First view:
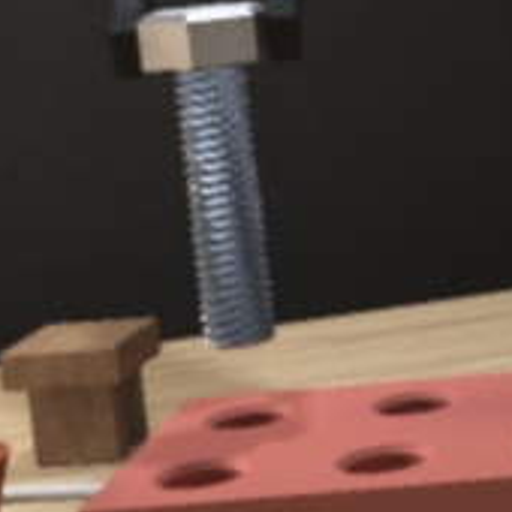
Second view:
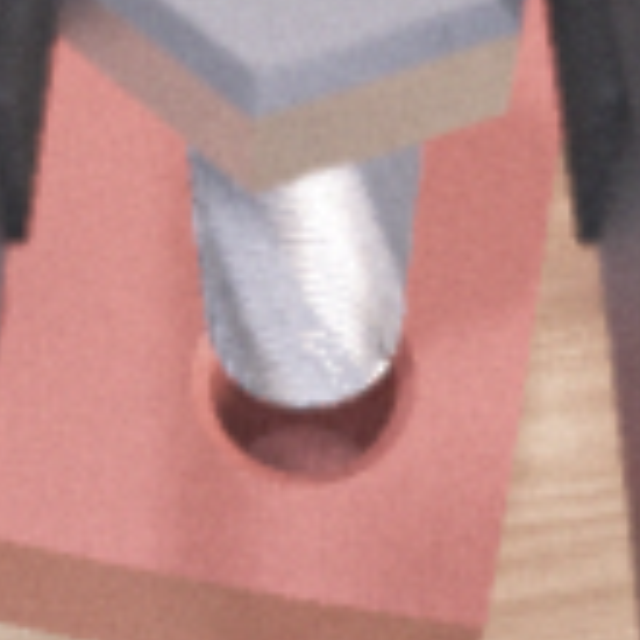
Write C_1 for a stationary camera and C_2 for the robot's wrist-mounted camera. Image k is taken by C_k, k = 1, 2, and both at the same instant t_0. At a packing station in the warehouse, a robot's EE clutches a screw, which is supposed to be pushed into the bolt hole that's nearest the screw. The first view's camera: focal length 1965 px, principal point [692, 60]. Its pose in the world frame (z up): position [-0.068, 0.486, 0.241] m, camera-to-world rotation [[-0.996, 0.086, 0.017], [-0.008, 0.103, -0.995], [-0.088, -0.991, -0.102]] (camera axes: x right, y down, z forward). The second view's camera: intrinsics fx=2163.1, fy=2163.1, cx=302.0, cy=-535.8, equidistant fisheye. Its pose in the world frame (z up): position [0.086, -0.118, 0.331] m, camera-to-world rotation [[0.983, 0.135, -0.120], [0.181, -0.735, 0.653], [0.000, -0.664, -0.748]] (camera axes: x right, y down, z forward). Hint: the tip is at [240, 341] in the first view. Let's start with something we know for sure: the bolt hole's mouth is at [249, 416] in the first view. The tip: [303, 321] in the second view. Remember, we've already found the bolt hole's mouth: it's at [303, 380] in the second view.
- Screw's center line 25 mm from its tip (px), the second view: [303, 234]
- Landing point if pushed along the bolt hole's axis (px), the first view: [249, 415]
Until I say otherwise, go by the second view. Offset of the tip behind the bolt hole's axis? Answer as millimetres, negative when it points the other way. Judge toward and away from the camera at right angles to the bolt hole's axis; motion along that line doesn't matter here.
0
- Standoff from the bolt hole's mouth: 21 mm
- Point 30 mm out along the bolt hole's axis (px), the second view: [303, 291]
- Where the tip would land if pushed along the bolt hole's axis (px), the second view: [303, 382]
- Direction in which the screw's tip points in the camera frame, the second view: [0.00, 0.66, 0.75]
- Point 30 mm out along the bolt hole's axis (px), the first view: [237, 310]
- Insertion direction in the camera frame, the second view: [0.00, 0.66, 0.75]
